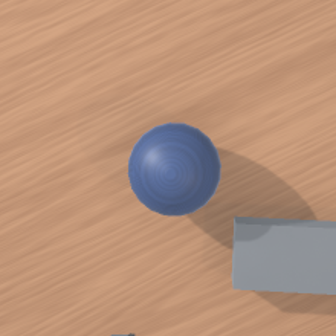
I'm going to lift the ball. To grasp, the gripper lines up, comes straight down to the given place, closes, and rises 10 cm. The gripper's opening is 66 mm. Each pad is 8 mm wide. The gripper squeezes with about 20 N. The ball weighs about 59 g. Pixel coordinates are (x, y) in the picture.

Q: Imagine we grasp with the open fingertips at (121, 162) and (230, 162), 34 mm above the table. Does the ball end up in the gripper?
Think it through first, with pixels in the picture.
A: Way in: clear.
The fingers overlap it by 23 mm from their tips.
Width at the pads: 54 mm
Once gripped, the pads press on it about 10° from head-on.
Weight: about 59 g
Center of mass: (174, 169), 5 mm horizontally from the middle of where it's gripped
The pads can hold that.
Answer: Yes
